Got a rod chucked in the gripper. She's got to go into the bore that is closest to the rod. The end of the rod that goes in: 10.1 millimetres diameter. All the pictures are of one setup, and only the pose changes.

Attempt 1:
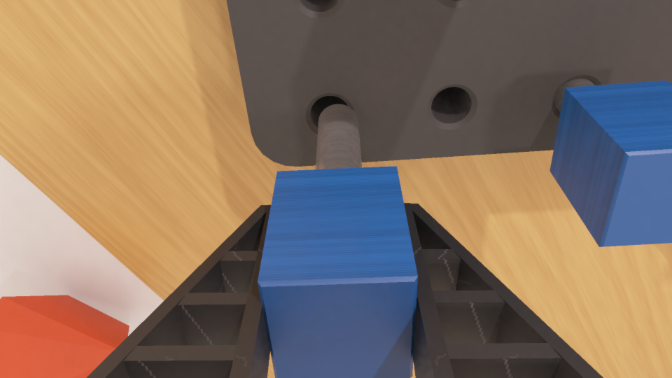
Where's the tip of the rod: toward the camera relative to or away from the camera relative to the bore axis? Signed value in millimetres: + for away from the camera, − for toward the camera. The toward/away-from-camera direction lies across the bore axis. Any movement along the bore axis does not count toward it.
0.0
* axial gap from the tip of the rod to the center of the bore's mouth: 2.4 mm

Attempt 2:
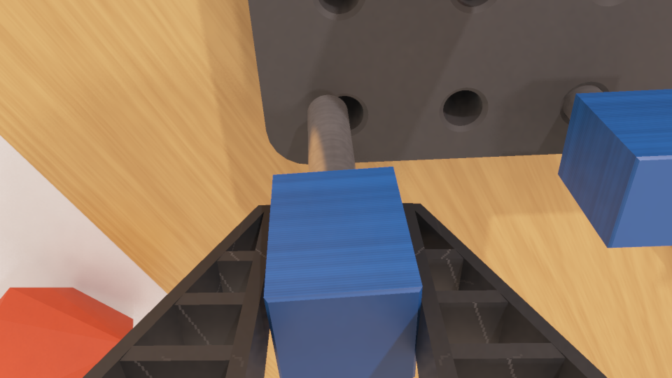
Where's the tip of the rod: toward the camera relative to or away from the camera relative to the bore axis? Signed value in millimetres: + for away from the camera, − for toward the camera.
-4.1
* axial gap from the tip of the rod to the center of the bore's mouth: 5.3 mm

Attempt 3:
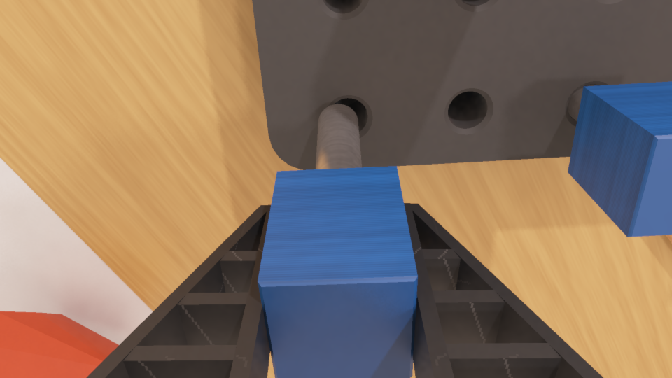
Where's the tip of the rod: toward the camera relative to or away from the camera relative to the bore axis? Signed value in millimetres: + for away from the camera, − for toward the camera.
-1.0
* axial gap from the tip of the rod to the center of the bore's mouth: 2.9 mm

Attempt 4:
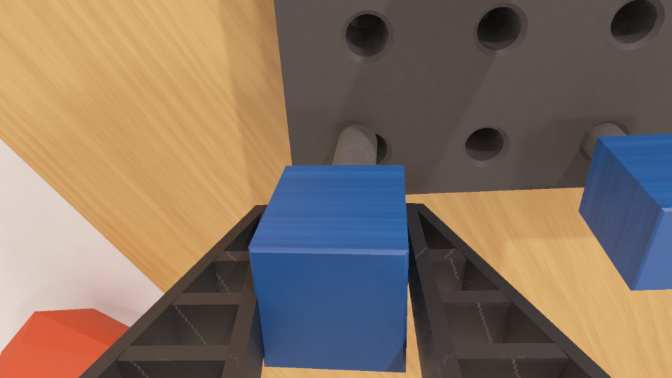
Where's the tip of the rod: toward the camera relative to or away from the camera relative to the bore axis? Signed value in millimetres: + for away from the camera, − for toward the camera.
-5.6
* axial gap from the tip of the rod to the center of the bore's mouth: 3.6 mm

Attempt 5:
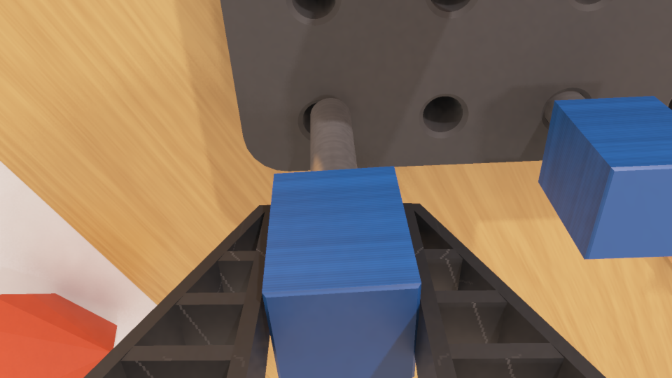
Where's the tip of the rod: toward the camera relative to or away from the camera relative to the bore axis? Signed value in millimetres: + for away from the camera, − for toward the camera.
-3.5
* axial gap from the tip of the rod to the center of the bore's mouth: 2.1 mm

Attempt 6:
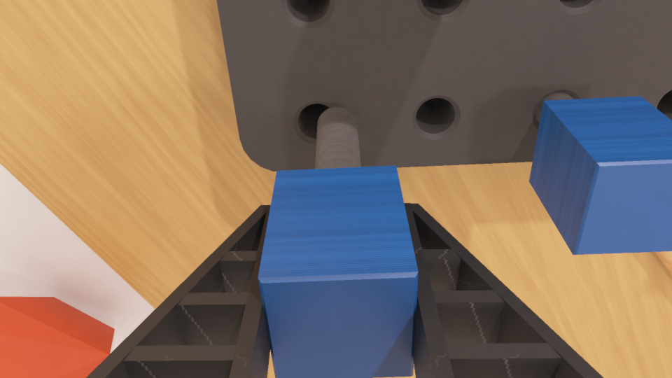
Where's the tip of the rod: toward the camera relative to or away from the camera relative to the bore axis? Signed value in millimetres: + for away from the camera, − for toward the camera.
-2.3
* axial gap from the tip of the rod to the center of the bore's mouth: 4.1 mm

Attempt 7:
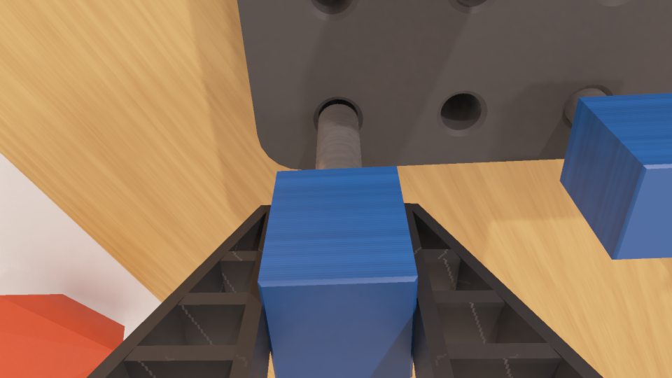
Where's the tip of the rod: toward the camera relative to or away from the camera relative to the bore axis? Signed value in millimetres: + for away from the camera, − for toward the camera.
0.0
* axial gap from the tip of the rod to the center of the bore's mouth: 0.2 mm
